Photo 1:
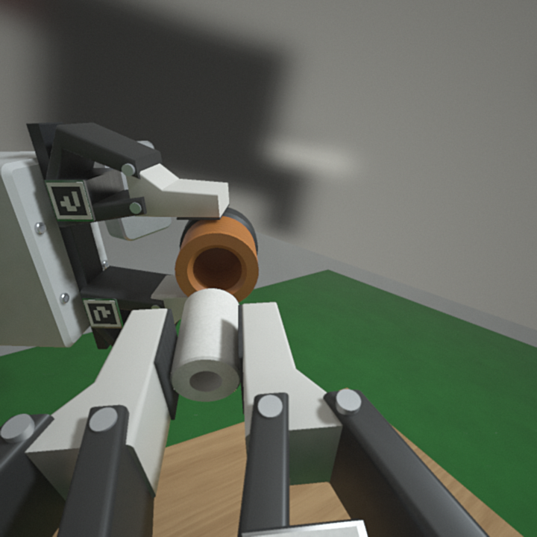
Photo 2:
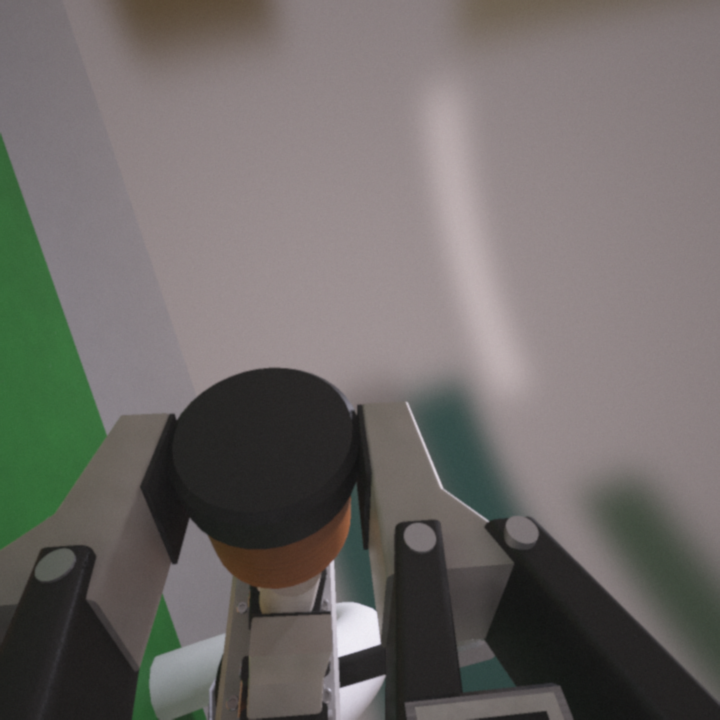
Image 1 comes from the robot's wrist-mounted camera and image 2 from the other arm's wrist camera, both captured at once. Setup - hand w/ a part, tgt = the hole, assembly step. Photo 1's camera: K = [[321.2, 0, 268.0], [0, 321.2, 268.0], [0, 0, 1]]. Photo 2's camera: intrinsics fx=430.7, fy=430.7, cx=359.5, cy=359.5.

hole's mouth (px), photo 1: (217, 272)
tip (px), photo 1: (212, 310)
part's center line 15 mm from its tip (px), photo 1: (209, 344)
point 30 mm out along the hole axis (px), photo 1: (214, 313)
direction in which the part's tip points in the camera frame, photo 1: [-0.09, -0.56, 0.83]
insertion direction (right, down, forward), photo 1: [-0.11, -0.44, 0.89]
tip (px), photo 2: (292, 563)
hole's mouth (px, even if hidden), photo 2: (282, 515)
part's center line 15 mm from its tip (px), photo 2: (289, 583)
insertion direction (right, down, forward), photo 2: [0.03, -0.72, -0.69]
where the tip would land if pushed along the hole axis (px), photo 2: (282, 518)
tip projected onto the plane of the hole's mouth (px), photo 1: (215, 272)
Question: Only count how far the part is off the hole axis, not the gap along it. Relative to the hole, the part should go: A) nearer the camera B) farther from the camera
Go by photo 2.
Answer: B
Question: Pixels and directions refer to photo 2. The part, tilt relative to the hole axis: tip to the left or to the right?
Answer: right
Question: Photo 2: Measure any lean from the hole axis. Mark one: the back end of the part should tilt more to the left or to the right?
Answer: right
